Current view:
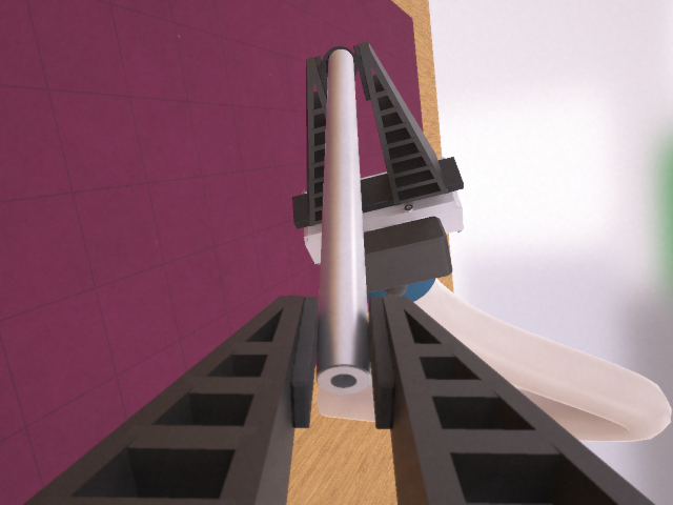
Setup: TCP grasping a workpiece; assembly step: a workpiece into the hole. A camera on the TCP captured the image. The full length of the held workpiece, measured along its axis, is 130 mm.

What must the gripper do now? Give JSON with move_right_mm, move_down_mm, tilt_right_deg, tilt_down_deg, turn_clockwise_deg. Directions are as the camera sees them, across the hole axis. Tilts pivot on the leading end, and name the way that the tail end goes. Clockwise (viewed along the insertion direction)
{"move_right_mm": -0.7, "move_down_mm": 1.9, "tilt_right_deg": -1, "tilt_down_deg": -21, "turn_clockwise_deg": 0}
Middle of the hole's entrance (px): (339, 66)
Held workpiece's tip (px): (340, 62)
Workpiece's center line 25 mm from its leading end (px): (341, 92)
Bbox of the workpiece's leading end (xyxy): [328, 49, 353, 74]
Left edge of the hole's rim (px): (325, 66)
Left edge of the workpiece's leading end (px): (328, 62)
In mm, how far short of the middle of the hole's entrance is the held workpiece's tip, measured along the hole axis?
Hard to tell from nearly end-on: roughly 16 to 37 mm. A side view would settle it.
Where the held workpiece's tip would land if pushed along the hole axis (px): (341, 61)
